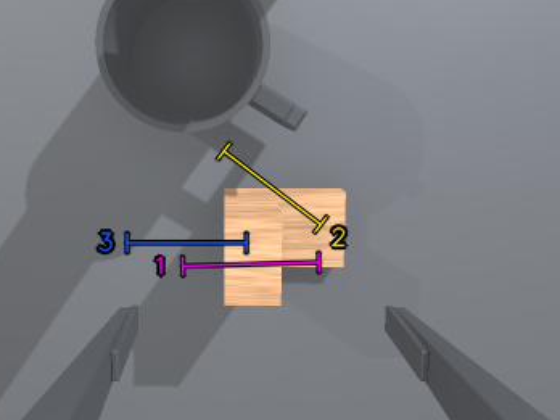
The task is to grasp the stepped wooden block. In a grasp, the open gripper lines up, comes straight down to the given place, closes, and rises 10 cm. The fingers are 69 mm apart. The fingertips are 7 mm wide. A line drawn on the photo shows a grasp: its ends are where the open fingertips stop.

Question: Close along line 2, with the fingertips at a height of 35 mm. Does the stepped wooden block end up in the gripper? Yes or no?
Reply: No
